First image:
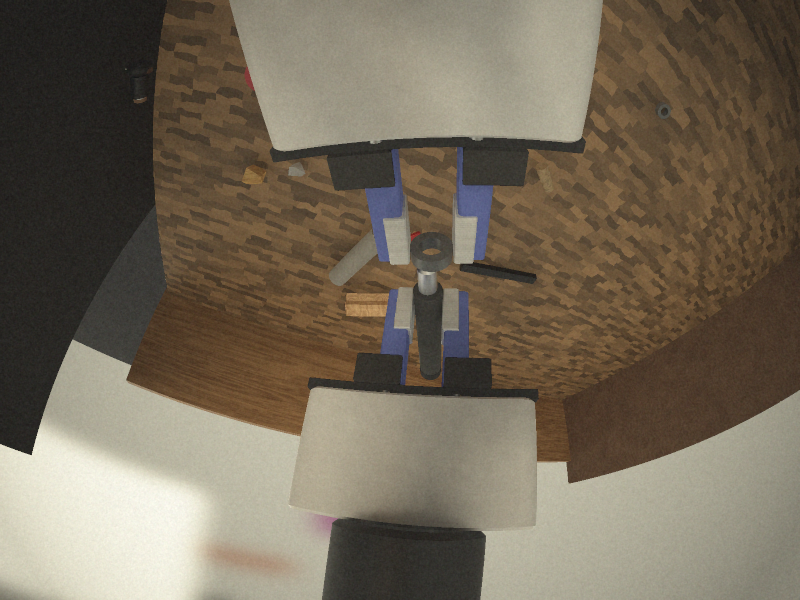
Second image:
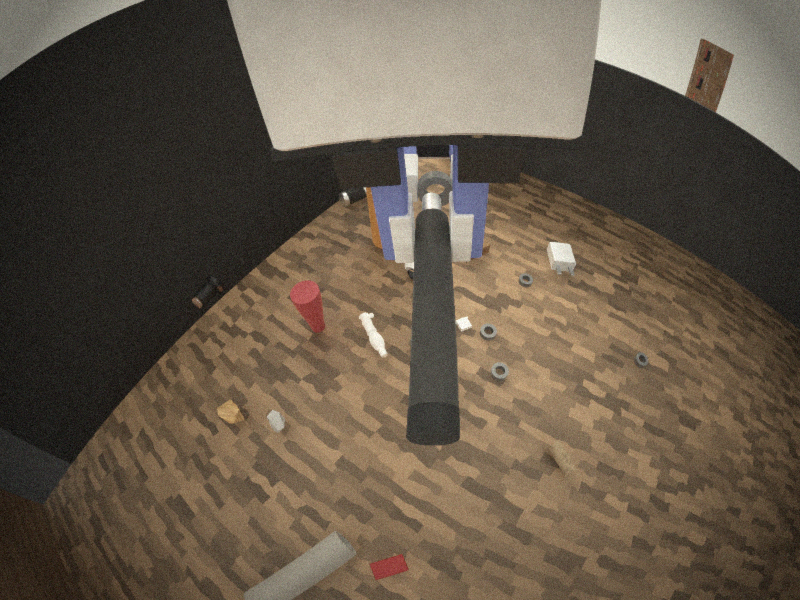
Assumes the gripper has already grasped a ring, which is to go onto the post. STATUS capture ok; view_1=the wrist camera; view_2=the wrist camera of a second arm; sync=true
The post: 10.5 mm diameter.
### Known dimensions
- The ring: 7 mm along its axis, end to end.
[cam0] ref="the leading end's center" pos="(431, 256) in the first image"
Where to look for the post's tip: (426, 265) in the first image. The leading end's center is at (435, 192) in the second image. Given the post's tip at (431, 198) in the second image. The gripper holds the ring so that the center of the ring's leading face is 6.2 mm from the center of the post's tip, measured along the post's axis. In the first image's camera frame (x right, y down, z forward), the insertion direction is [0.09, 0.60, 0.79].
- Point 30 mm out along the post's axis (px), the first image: (424, 219)
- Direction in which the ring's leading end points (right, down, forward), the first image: [0.09, 0.60, 0.79]
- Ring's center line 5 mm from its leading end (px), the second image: (435, 188)
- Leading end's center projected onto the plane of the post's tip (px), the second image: (436, 199)
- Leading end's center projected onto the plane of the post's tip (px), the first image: (431, 265)
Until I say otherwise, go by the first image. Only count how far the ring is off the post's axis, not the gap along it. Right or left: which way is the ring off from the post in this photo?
It's off to the right.
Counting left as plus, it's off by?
-3 mm
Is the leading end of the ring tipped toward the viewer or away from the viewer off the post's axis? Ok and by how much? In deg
0°
